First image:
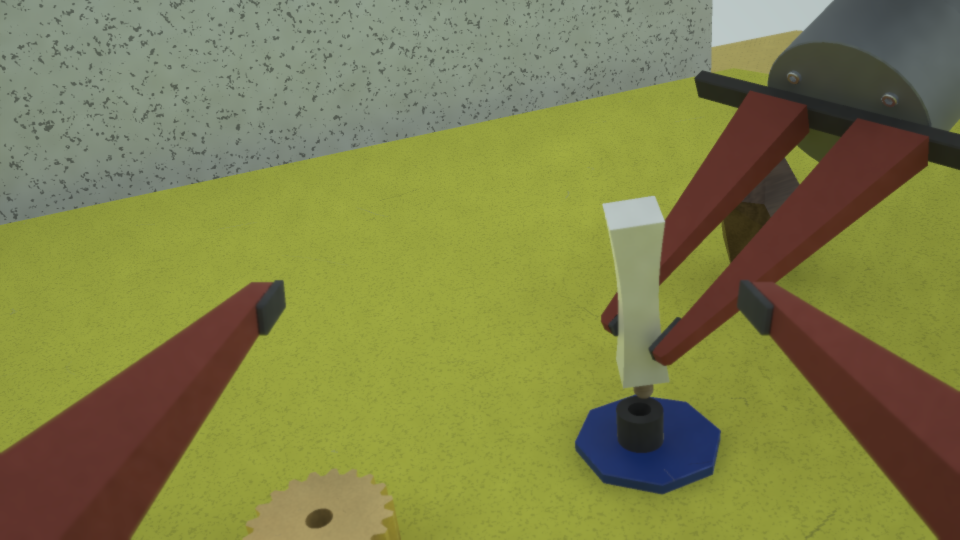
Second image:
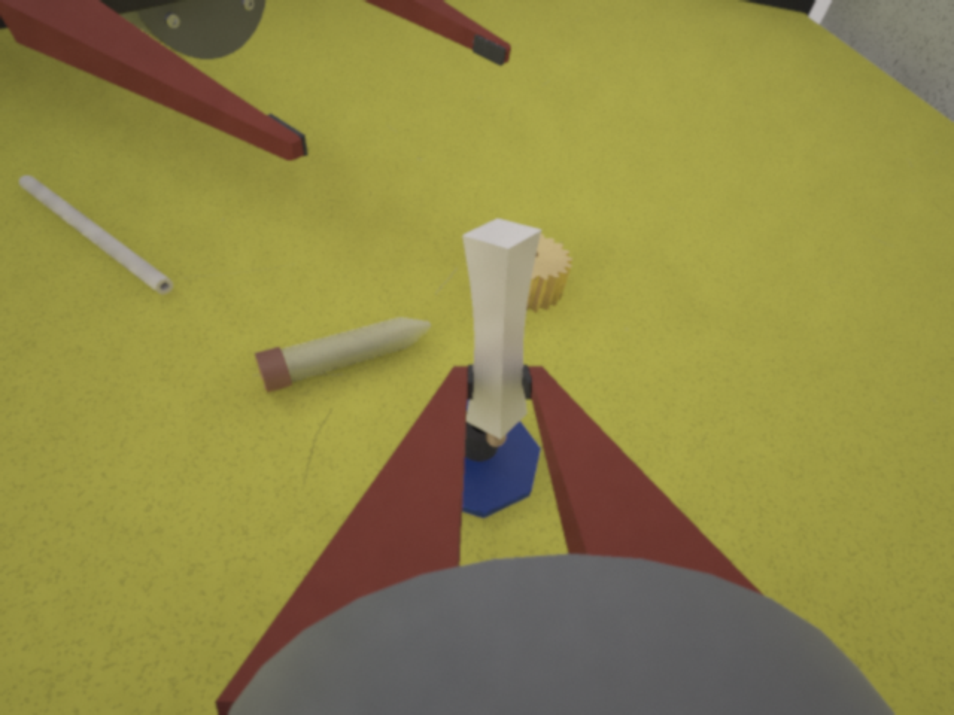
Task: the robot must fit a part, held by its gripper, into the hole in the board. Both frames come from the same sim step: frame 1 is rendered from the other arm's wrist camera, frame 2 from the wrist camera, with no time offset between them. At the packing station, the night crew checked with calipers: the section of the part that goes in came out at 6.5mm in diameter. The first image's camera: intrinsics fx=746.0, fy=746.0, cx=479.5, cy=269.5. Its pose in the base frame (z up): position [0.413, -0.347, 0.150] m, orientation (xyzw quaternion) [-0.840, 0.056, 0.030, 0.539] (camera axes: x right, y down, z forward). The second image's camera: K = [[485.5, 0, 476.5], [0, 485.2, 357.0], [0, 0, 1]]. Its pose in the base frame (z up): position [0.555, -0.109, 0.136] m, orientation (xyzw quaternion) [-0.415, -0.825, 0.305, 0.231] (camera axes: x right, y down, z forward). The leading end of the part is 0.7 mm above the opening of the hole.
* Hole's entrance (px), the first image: (639, 409)
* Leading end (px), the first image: (643, 392)
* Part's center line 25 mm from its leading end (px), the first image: (640, 337)
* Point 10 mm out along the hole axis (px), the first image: (639, 383)
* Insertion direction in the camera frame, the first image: [0.11, 0.90, 0.42]
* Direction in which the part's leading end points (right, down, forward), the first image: [0.17, 0.79, 0.59]
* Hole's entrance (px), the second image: (482, 424)
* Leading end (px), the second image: (496, 440)
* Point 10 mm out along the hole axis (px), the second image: (486, 406)
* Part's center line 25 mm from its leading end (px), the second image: (497, 382)
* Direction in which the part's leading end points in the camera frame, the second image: [0.00, 0.82, 0.58]
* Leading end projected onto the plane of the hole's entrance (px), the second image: (495, 442)
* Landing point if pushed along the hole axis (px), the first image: (643, 394)
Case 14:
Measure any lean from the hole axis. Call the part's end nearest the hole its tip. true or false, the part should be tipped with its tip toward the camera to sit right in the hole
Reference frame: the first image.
true
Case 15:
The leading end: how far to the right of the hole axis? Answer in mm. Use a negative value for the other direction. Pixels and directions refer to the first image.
1.4
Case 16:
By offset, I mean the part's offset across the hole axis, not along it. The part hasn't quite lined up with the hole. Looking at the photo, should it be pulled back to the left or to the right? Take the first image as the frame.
It should be pulled back to the left.
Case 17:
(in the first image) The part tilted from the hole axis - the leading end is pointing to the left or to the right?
Right
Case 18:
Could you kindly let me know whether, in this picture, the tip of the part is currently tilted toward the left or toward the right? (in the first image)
The tip is tilted toward the right.
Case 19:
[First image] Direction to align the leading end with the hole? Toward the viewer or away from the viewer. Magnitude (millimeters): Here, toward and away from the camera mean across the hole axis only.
Toward, 8.2 mm
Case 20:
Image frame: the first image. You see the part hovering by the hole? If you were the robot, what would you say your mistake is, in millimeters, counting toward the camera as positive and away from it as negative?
-8.2 mm
